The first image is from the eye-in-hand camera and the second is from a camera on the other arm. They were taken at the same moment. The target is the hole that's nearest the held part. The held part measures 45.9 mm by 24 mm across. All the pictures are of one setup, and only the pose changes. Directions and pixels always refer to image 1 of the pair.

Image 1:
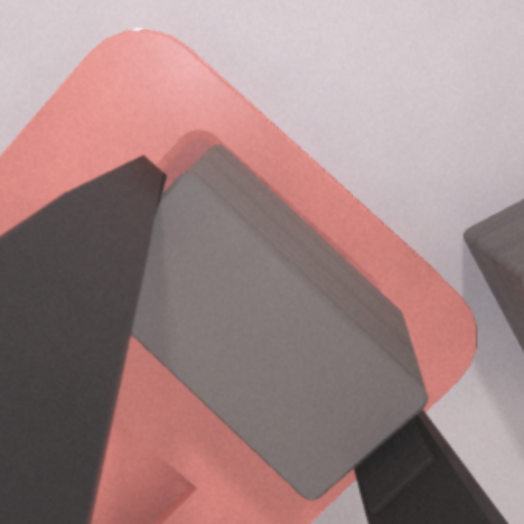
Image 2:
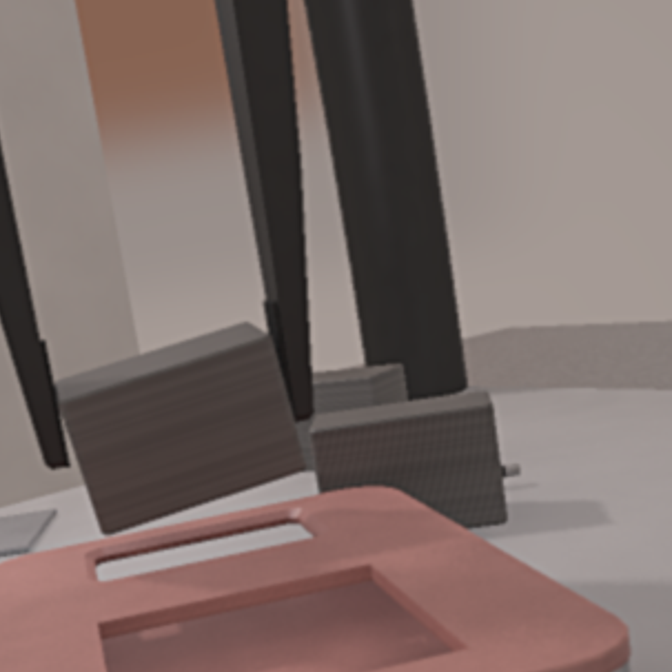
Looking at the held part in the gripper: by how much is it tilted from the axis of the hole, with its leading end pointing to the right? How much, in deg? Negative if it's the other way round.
9

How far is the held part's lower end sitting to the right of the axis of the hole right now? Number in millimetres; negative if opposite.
3.7

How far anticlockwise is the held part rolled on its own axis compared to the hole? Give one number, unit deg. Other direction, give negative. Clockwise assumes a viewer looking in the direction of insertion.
0

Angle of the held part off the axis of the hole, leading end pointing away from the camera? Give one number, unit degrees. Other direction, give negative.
2

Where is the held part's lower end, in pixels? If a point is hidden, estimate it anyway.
(266, 273)

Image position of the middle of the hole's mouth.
(244, 262)

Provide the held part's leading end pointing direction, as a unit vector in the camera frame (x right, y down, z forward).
[0.18, -0.14, 0.97]

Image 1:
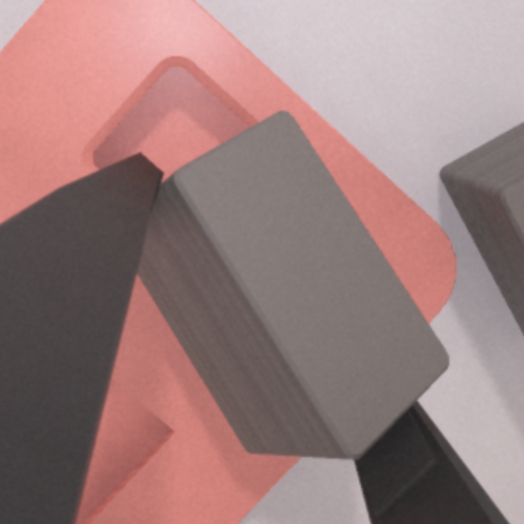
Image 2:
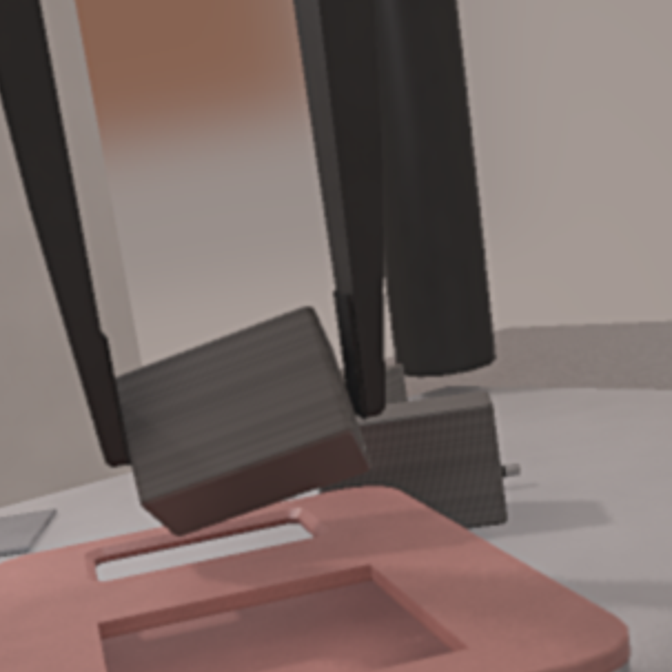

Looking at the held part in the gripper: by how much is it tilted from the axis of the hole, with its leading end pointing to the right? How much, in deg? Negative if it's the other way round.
-22

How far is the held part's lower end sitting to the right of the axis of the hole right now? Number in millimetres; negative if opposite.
0.2

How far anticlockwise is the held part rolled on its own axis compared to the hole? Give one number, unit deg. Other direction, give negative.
-19

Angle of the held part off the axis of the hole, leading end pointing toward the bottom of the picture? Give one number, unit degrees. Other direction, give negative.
26

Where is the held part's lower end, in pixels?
(227, 303)

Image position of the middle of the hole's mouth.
(222, 192)

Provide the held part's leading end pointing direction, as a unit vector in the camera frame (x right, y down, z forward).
[-0.39, 0.34, 0.85]

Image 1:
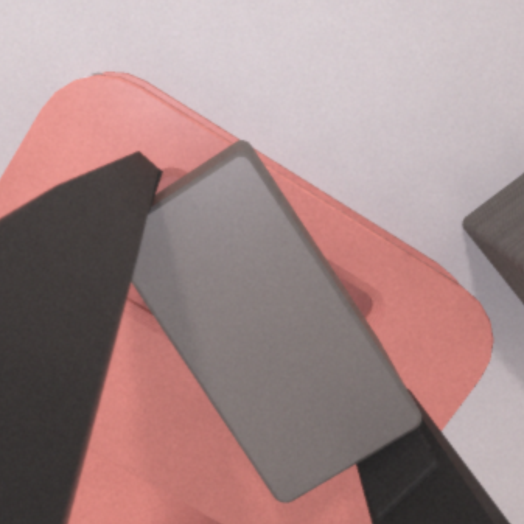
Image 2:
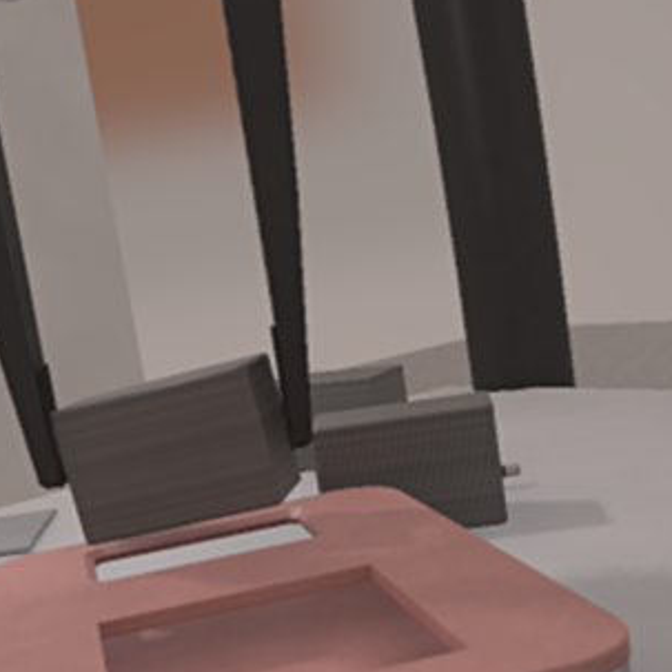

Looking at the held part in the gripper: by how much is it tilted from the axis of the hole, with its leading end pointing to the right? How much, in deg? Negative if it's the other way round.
2

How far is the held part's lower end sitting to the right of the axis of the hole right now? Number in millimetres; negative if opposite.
4.4

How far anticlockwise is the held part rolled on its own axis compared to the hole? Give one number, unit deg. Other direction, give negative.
-24

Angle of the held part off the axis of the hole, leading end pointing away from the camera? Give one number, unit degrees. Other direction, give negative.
6

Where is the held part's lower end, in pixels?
(259, 277)

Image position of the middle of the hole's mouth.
(237, 294)

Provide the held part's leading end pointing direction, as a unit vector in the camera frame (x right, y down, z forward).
[0.07, -0.07, 0.99]
